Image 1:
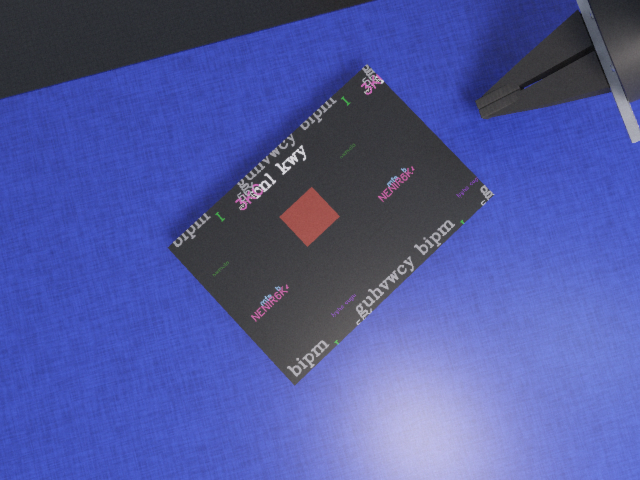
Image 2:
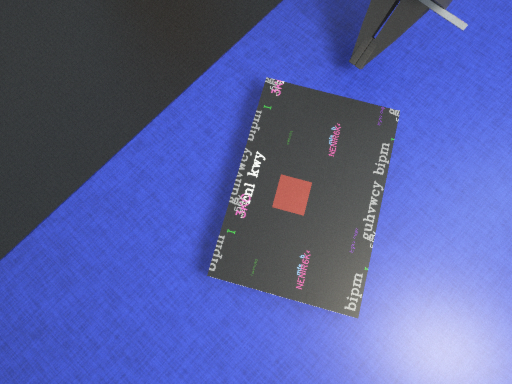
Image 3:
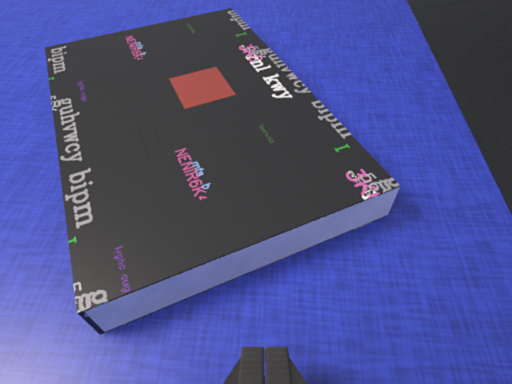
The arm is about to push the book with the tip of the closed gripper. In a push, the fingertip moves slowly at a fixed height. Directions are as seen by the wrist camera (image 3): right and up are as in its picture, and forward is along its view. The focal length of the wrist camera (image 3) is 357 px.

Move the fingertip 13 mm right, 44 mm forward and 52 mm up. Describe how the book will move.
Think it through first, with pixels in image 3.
The push goes from (264, 366) to (291, 199).
In image 3, it goes mostly up.
The center of mass is at (187, 117). Projected to the push's height, it's at (185, 109).
The push's line passes right of the center of mass.
Pushing up, right of the center of mass, turns it counterclockwise.
Answer: It slides, and turns counterclockwise by about 10° (seen from above).

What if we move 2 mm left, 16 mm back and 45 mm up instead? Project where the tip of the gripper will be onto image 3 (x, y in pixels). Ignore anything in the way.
(257, 230)

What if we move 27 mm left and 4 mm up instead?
(180, 352)

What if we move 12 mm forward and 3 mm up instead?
(264, 340)
